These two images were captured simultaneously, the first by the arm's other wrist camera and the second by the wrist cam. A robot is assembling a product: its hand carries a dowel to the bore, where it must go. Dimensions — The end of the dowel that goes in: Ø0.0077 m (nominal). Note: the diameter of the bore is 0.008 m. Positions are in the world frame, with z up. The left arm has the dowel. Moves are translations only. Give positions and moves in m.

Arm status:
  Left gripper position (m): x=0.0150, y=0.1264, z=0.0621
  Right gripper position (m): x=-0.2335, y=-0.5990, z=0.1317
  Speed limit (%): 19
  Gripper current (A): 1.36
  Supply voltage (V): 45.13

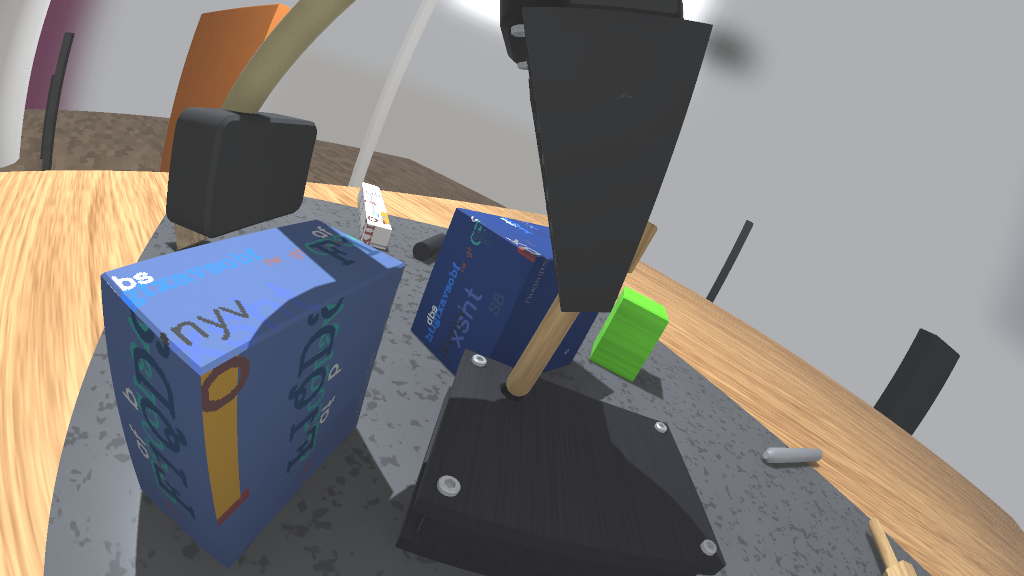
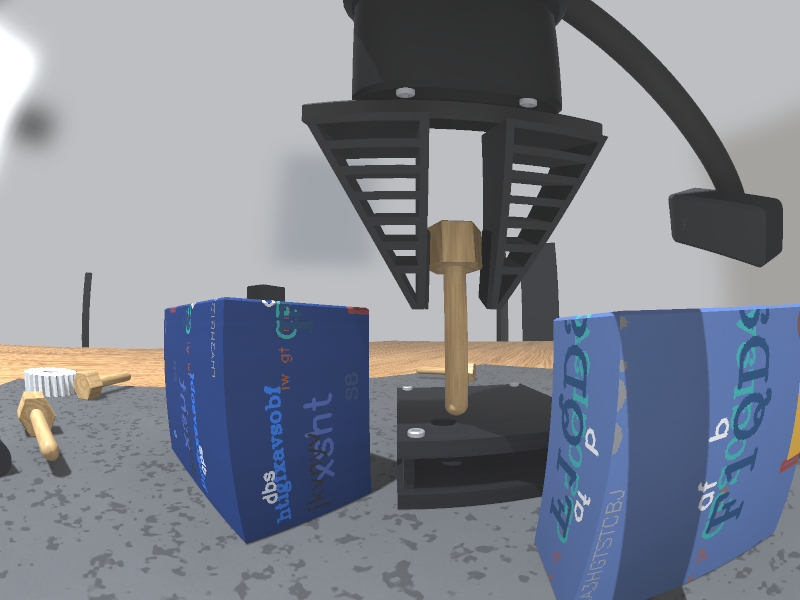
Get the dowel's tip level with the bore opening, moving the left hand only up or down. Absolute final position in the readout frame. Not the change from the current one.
x=0.0150, y=0.1264, z=0.0597
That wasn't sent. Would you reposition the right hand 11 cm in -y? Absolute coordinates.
x=-0.2335, y=-0.7090, z=0.1317
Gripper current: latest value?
1.36 A
